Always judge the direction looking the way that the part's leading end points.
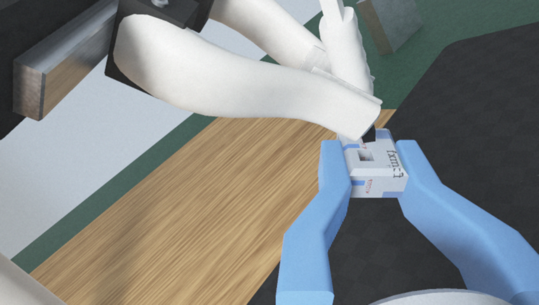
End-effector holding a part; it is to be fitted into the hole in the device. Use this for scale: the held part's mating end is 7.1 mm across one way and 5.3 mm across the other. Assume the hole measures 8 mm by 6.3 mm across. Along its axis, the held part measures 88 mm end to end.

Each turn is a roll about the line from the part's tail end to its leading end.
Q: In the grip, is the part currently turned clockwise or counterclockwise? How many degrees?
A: Clockwise, 9.0 deg
